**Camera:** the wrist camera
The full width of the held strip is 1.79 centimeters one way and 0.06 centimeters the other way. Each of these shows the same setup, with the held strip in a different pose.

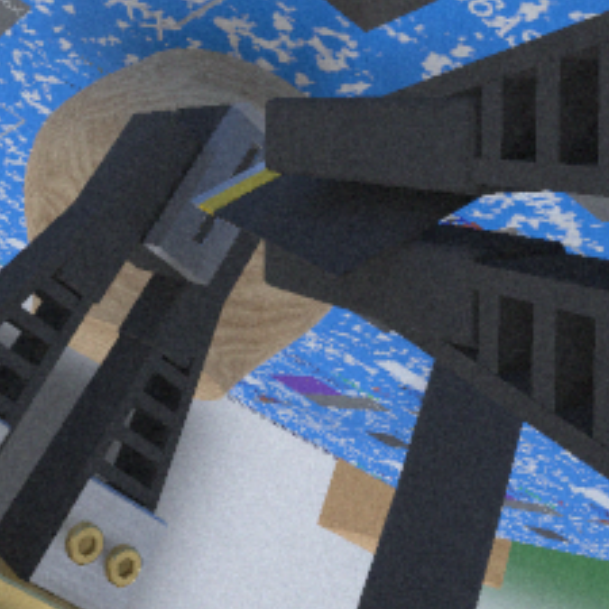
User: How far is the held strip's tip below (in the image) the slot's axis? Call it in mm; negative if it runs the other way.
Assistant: -3.0
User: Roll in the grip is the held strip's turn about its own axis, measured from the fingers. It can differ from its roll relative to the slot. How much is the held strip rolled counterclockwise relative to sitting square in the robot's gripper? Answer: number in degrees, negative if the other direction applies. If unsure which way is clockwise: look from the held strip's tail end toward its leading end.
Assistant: 26.6
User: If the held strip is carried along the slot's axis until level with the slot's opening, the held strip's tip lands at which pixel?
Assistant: [193, 171]
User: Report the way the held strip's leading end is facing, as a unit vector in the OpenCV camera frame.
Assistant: [-0.30, -0.07, 0.95]

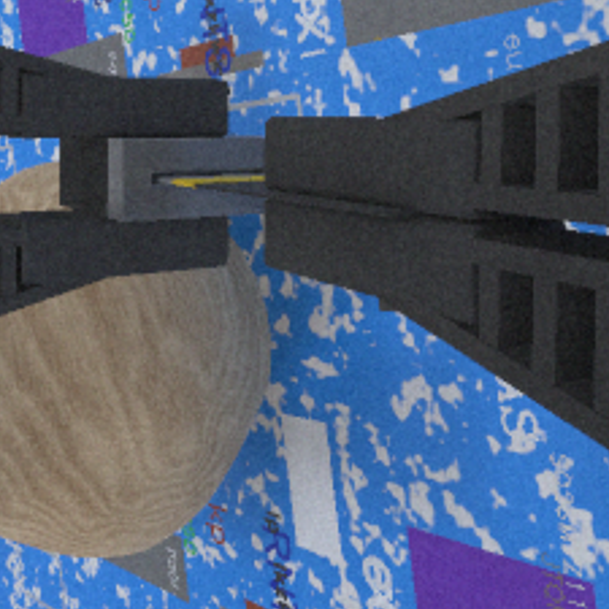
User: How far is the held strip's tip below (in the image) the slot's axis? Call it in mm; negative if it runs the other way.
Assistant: 0.0
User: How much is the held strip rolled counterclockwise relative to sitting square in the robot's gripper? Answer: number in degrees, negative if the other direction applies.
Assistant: 0.0
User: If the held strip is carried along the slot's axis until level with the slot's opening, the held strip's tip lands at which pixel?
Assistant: [213, 177]
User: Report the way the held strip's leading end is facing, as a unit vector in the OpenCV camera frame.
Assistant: [-0.50, -0.02, 0.87]

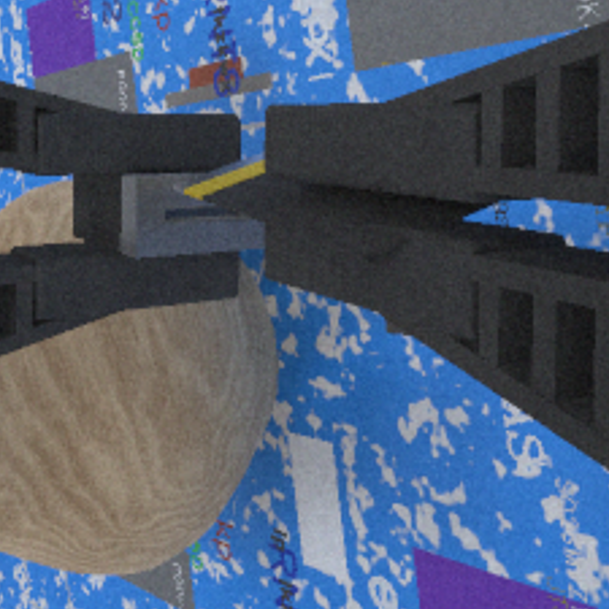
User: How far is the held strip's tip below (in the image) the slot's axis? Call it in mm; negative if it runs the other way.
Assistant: -6.6
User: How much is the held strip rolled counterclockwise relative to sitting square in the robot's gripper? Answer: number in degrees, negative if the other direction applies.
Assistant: 17.8
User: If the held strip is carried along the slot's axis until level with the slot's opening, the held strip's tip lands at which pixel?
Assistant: [224, 166]
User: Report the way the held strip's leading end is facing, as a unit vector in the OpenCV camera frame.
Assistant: [-0.40, -0.08, 0.91]

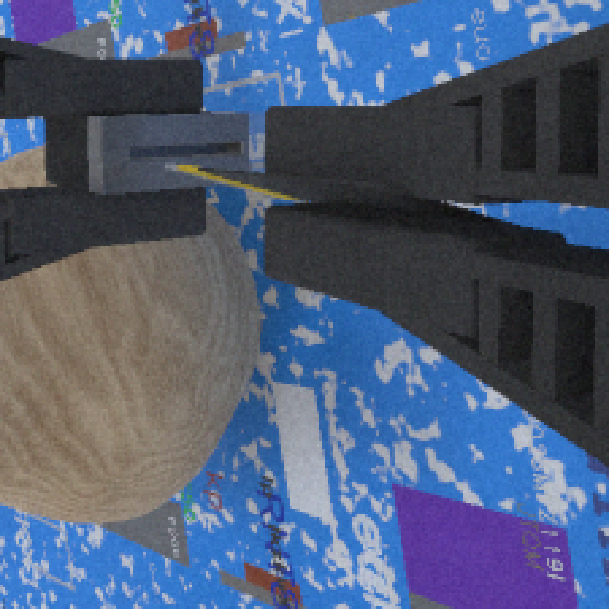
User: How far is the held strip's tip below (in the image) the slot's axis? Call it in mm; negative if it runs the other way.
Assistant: 3.9
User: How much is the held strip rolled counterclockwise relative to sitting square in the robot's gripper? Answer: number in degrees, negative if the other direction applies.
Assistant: -15.6
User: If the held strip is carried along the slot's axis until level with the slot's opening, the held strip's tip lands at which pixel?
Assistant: [189, 177]
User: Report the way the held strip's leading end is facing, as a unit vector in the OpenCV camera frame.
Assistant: [-0.46, 0.00, 0.89]

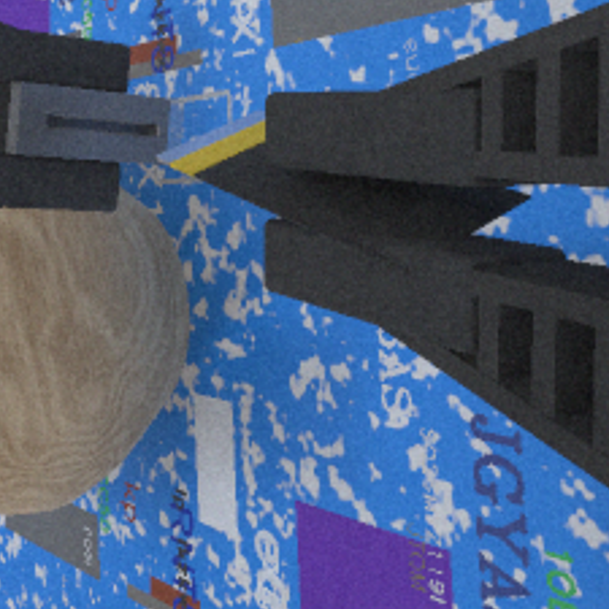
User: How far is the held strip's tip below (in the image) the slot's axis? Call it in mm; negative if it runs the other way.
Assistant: 0.4
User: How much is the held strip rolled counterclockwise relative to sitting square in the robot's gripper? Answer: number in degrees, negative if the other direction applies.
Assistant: 21.4
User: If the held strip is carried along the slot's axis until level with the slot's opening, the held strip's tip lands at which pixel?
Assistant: [138, 130]
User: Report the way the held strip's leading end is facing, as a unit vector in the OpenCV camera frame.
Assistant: [-0.53, -0.20, 0.82]

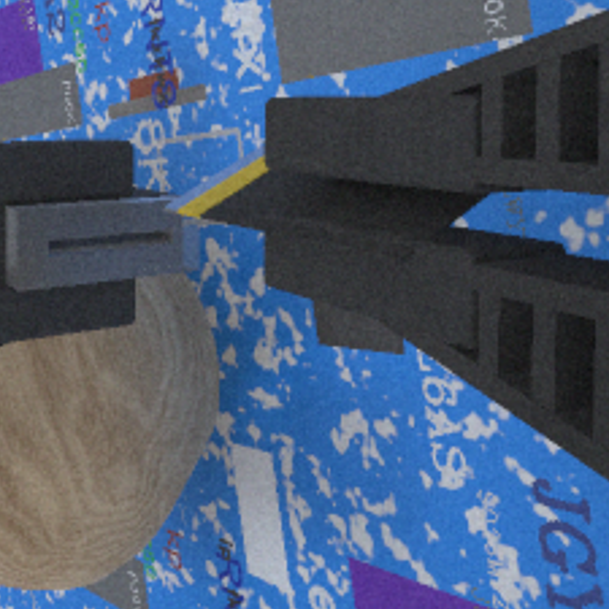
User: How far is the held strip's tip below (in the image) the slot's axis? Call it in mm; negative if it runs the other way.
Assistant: -12.0
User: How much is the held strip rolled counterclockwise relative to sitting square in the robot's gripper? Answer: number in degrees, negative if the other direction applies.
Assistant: 27.1
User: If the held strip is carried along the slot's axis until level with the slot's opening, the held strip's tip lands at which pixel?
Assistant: [184, 173]
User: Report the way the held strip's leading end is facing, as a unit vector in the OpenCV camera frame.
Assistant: [-0.50, -0.02, 0.87]

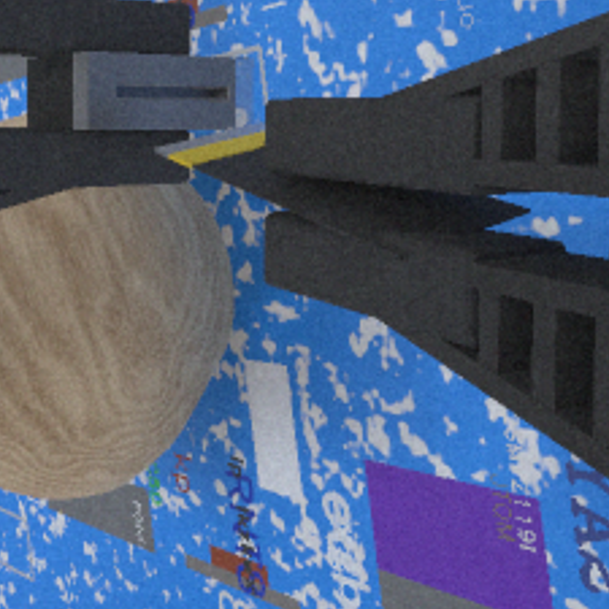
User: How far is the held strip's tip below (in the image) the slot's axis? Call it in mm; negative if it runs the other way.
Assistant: 6.4
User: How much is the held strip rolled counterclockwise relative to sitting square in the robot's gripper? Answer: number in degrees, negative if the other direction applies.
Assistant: 11.6
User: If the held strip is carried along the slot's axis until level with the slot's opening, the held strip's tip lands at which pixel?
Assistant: [179, 135]
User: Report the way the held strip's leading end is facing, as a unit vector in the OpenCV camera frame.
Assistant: [-0.52, -0.19, 0.83]

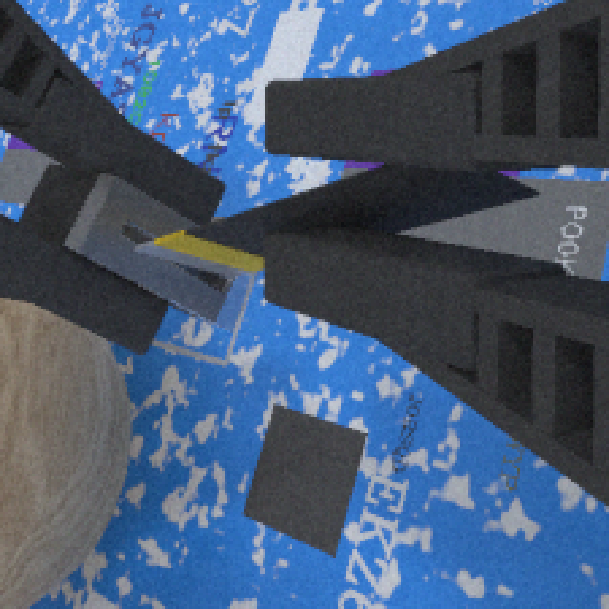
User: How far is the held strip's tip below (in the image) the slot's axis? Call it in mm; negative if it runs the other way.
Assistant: 0.3
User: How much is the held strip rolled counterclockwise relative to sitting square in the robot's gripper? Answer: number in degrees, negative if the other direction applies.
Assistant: -18.6
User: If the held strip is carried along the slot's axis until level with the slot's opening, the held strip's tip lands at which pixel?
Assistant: [176, 259]
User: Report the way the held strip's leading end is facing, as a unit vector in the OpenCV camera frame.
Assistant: [-0.67, 0.29, 0.68]
